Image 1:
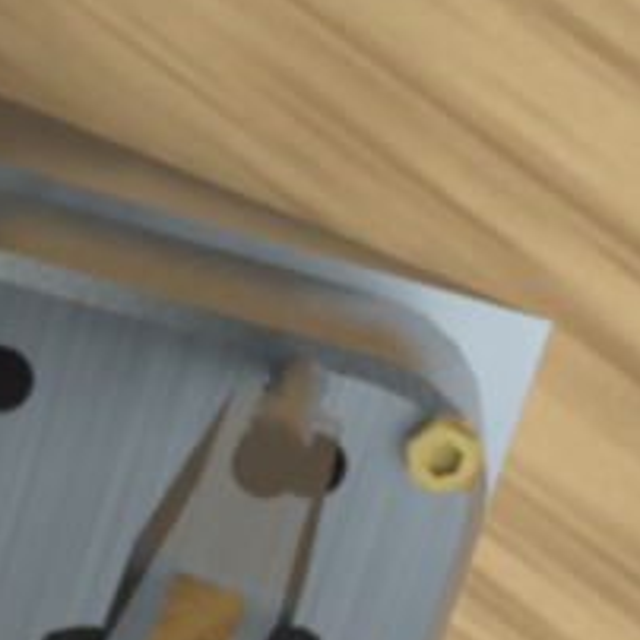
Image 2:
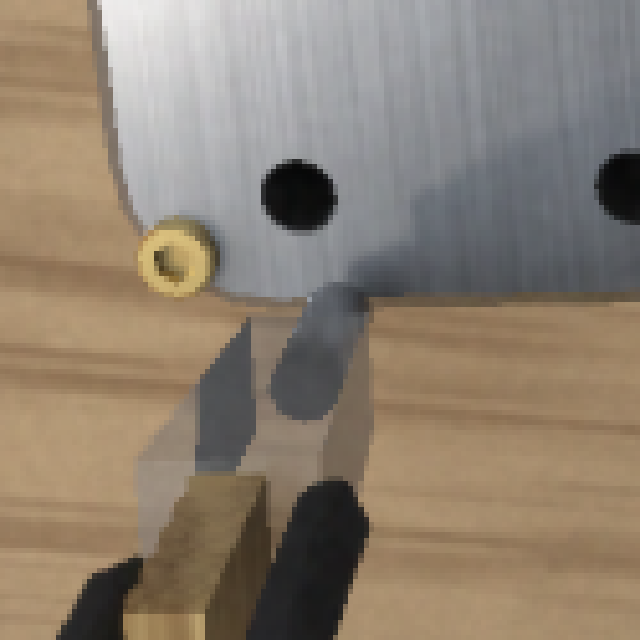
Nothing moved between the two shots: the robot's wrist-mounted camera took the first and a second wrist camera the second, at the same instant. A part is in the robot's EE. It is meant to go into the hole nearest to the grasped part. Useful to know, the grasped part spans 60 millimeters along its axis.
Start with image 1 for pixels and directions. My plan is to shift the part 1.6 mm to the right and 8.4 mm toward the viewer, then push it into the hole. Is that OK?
Not yet. That move goes the wrong way. Tilt the part's tail end 6.7 degrees to the right, pivoting on its tip. Move the part 1.6 mm to the right and 8.4 mm away from the viewer. Then slide it straight in.
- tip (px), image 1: x=299, y=383
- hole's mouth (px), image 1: x=310, y=465
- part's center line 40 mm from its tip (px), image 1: x=195, y=631
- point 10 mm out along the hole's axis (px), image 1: x=304, y=519
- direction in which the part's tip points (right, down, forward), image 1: [0.02, -0.27, 0.96]
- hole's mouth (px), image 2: x=298, y=196
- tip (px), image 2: x=338, y=312
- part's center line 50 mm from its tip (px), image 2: x=206, y=606
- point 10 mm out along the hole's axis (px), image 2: x=261, y=245
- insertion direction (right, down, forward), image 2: [0.11, -0.24, 0.96]
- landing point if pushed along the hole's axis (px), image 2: x=350, y=294
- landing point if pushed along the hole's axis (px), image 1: x=301, y=366
